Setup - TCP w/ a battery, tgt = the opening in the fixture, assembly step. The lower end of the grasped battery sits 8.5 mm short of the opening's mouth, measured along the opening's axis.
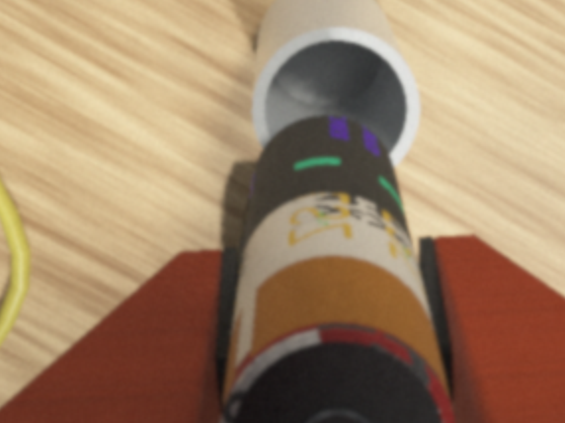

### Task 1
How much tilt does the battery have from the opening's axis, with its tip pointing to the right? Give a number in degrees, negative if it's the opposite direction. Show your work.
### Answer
Tip at (324,184)
50 mm back along its center line: (332,340)
If it were straight, that would be at (341,339)
The difference has a component of 9.3 px to the left
At about 9.55 px/mm, that's 9.3 / 9.55 = 1.0 mm
Its tail end leans asin(1.0 / 50) = 1° that way, so its tip points to the right
=> 1
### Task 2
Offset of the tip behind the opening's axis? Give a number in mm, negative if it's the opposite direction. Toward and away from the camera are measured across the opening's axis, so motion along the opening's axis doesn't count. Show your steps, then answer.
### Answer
Tip at (324,184), opening at (336,109)
Gap along the axis ≈ 8.5 mm
Pushed straight in, it lands at (322,166)
Its miss has a component of 53.8 px away from the viewer
Scale that way ≈ 6.38 px/mm
Offset = 53.8 / 6.38 = 8.4 mm
=> 8.4
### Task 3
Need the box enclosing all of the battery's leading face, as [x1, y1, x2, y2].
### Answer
[252, 114, 396, 253]
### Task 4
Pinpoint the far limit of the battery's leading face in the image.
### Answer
(334,252)
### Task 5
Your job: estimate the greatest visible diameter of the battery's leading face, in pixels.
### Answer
144 px
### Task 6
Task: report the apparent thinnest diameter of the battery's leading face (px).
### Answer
138 px
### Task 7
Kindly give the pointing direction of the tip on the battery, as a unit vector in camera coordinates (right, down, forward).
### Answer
[0.01, -0.14, 0.99]
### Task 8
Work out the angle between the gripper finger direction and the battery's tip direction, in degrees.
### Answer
16°
